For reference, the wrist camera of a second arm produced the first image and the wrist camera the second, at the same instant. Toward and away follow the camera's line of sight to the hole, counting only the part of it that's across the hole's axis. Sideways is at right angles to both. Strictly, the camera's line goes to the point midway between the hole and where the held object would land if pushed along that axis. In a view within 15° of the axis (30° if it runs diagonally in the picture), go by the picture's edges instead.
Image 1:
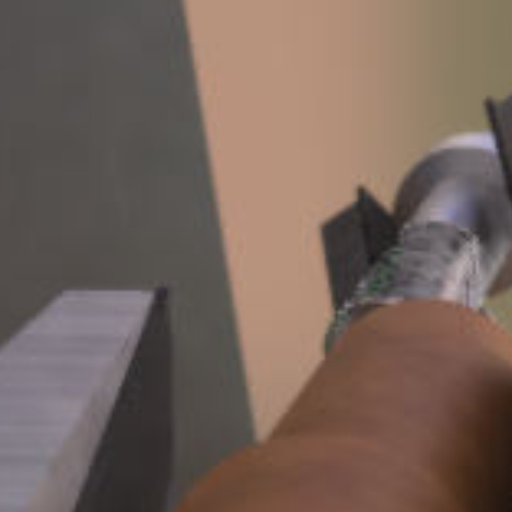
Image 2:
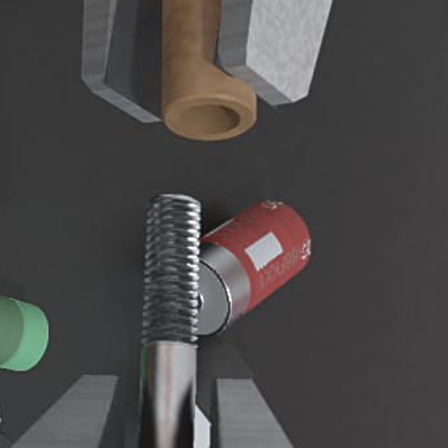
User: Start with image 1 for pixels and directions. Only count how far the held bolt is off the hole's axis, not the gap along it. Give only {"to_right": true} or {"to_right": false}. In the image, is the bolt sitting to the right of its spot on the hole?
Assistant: {"to_right": false}
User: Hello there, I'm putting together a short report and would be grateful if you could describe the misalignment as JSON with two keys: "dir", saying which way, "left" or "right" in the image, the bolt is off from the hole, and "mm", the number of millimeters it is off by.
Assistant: {"dir": "left", "mm": 4.2}
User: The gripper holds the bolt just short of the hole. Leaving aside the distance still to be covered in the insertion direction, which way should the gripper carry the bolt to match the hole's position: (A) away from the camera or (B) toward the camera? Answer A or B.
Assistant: B
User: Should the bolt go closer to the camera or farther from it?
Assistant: Closer
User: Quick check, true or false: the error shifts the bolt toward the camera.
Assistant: False
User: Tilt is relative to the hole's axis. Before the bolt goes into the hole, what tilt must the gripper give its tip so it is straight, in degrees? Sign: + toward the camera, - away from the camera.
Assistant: -2°
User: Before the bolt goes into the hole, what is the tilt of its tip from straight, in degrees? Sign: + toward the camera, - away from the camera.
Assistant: +2°
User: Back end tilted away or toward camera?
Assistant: away
